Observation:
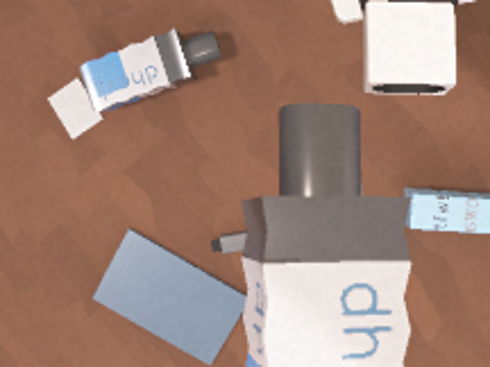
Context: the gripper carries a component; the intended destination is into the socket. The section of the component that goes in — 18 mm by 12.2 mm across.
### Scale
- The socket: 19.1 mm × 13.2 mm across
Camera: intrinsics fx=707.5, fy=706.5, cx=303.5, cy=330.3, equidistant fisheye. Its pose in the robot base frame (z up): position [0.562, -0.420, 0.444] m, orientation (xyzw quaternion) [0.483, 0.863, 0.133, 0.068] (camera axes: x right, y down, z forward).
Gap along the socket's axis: 9.4 mm
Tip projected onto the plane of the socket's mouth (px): (319, 66)
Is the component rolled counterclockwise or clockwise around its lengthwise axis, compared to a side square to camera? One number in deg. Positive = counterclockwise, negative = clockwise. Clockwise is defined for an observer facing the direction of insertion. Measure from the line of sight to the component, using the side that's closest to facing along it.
-14
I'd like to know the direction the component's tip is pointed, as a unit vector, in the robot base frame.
[-0.84, -0.52, -0.14]
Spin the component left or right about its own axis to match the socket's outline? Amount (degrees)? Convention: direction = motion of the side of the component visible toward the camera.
Left, 14 degrees
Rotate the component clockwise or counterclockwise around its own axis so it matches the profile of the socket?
Counterclockwise
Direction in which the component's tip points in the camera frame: [-0.01, -0.99, -0.15]
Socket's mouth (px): (409, 88)
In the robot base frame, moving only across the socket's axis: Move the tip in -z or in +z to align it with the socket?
-z
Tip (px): (319, 108)
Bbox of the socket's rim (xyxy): [371, 83, 446, 93]
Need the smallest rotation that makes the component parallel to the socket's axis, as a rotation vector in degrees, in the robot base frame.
[0, 0, 0]
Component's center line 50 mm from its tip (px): (321, 335)
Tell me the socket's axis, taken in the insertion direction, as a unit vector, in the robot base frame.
[-0.84, -0.52, -0.14]
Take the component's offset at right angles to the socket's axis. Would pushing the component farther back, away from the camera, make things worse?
No
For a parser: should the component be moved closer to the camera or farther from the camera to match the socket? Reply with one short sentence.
It should be moved farther from the camera.
